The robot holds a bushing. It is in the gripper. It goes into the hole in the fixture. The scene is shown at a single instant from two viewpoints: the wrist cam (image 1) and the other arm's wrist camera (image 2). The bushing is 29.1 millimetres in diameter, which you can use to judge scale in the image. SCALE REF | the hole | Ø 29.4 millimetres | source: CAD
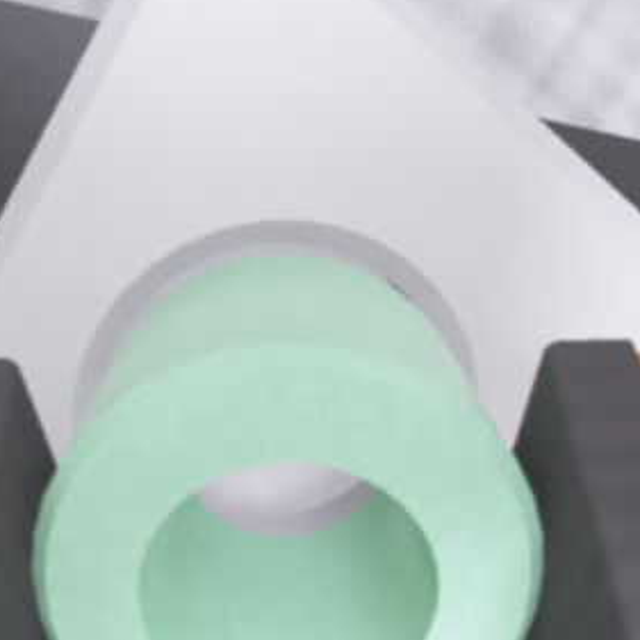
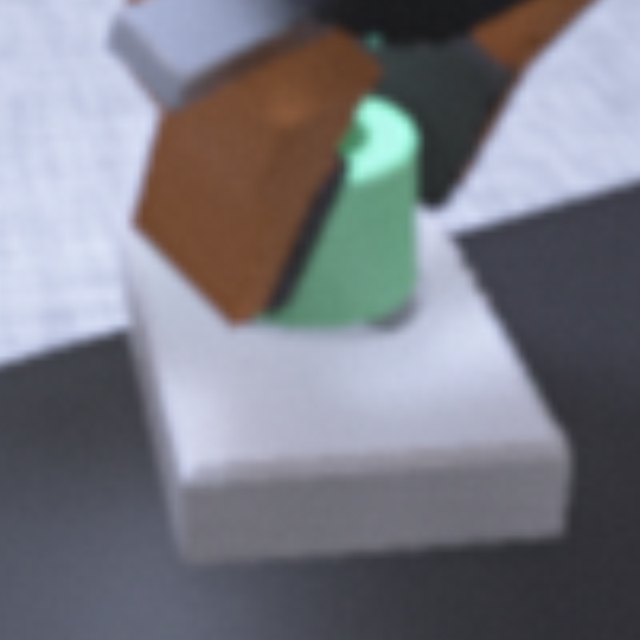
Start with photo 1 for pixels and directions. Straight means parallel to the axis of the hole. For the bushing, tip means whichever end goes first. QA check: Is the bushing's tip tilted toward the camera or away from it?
The tip is tilted 2° away from the camera.
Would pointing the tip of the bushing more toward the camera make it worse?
No
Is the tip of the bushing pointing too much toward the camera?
No
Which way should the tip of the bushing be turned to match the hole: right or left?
Left
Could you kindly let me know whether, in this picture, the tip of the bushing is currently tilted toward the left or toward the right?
The tip is tilted toward the right.
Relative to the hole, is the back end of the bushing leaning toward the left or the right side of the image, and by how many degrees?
Toward the left side, 6 degrees
